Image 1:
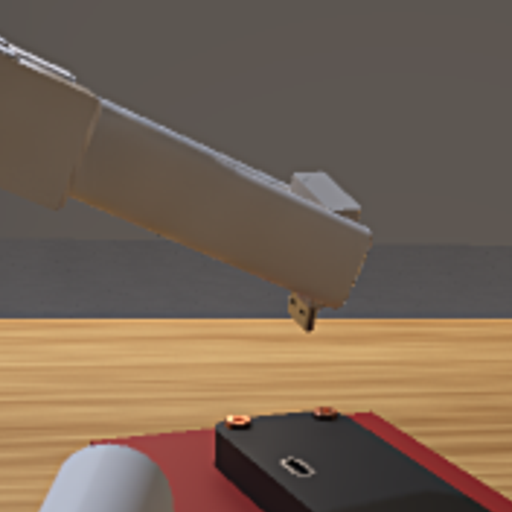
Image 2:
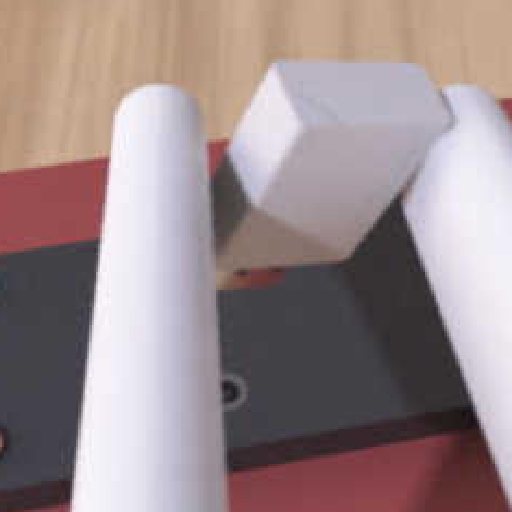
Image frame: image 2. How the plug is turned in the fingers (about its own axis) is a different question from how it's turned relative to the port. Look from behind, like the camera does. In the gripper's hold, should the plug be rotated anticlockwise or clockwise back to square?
It should be rotated clockwise by 17 degrees.
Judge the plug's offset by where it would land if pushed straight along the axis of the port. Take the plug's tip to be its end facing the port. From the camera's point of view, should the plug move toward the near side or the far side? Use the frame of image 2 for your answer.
Toward the far side.
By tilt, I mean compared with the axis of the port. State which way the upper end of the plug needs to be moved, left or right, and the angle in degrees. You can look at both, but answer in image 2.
Left, 17 degrees
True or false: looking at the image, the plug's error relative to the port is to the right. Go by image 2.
True
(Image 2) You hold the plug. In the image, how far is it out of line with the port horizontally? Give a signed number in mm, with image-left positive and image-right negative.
-3.0 mm
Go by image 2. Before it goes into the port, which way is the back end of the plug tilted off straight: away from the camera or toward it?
The back end is tilted 6° away from the camera.
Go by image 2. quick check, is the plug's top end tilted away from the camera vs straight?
yes
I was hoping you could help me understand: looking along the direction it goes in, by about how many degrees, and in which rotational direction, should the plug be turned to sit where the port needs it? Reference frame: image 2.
5° clockwise
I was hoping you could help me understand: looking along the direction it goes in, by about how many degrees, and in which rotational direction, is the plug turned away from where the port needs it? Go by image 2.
5° counterclockwise
